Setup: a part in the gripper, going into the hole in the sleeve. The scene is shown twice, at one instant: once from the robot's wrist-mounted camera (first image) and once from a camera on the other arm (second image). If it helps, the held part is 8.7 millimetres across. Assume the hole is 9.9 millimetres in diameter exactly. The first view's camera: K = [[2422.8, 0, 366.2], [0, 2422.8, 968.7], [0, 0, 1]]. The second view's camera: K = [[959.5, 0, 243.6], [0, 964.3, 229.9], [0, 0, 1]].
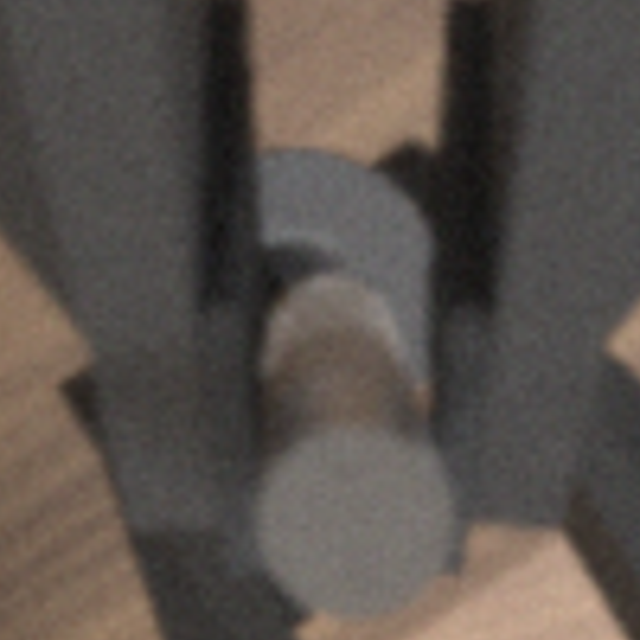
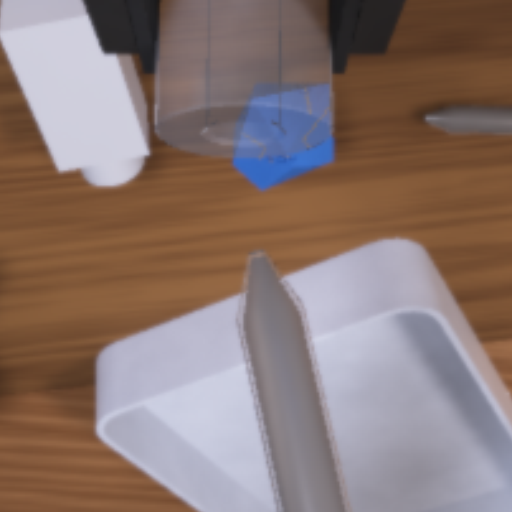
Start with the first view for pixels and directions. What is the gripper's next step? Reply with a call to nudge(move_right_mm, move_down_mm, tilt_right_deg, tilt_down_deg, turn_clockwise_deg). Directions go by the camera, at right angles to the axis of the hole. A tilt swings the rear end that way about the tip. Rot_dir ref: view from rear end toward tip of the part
nudge(0.8, -1.7, 10, -7, 0)
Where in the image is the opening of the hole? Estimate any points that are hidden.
(300,303)
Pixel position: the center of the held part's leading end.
(329,326)
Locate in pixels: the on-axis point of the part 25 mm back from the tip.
(335,375)
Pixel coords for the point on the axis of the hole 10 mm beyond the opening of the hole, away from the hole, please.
(324,302)
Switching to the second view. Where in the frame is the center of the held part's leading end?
(256,252)
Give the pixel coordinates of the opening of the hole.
(244,134)
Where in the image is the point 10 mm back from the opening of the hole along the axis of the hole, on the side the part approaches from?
(244,208)
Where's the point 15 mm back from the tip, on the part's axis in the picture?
(282,368)
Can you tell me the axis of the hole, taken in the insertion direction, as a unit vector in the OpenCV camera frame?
[0.00, -0.98, 0.20]
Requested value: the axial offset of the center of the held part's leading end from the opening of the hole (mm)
16
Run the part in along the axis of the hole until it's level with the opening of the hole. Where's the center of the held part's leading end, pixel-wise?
(256,131)
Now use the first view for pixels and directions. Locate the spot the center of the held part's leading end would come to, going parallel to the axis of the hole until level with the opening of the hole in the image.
(290,326)
